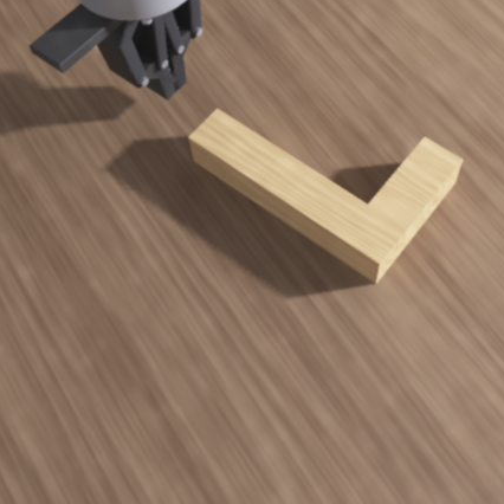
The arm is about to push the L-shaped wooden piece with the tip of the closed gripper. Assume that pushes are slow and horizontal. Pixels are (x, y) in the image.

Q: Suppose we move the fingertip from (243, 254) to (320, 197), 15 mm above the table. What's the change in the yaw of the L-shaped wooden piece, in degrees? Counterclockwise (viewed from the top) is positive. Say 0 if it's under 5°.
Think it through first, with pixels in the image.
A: In the image, it goes mostly right.
The center of mass is at (330, 193).
The push's line passes through the center of mass.
Pushing right, through the center of mass, slides it with almost no turn.
Answer: 0
